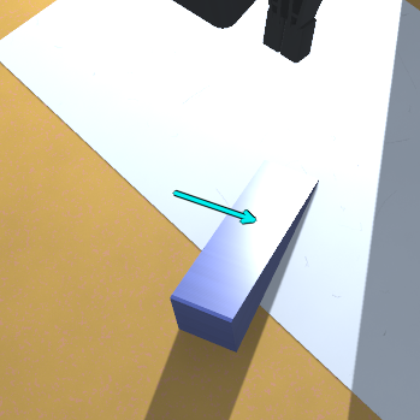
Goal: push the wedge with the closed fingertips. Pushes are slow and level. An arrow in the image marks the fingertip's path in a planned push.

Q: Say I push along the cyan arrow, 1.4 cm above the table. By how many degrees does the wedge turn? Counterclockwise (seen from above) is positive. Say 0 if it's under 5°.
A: -24
